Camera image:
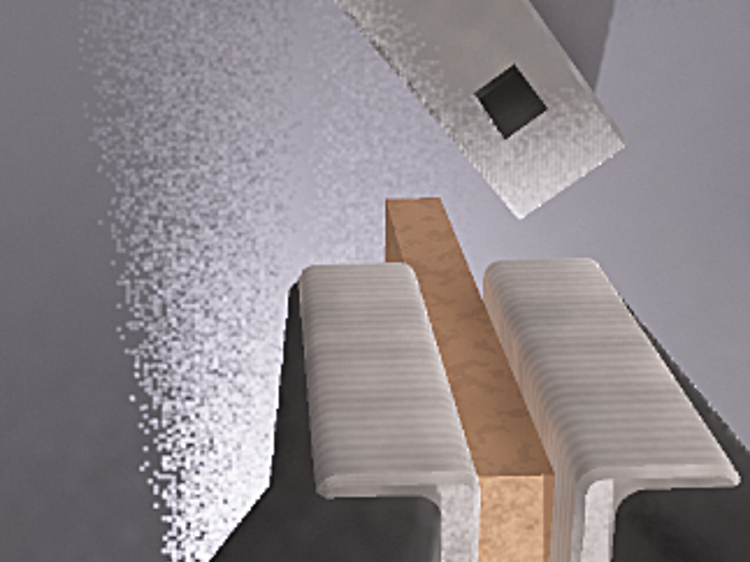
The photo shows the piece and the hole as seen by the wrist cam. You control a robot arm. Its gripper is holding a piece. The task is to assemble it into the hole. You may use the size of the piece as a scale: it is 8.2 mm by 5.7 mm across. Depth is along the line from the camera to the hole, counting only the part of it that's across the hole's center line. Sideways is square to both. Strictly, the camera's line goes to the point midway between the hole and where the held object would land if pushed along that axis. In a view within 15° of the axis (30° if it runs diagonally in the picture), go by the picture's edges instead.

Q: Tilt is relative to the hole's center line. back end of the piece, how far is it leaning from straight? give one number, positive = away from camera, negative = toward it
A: -19°

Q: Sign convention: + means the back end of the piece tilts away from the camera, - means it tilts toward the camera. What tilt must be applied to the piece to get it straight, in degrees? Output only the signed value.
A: +19

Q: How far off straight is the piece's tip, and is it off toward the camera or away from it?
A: 19°, away from the camera

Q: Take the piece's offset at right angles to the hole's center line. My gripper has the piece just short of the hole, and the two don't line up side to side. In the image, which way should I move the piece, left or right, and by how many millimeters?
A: Right, 17 mm

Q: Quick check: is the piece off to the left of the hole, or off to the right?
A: It's off to the left.

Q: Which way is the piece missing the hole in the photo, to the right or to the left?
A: It's missing it to the left.

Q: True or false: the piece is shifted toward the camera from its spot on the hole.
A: True

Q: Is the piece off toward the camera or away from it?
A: toward

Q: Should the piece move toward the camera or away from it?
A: away

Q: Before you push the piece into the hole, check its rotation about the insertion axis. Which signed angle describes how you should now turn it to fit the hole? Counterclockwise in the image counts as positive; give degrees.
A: +37°

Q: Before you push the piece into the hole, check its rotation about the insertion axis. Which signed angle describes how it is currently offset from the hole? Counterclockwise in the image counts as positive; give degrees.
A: -37°

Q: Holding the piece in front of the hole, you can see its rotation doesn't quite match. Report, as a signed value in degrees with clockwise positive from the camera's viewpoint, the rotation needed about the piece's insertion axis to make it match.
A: -37 degrees
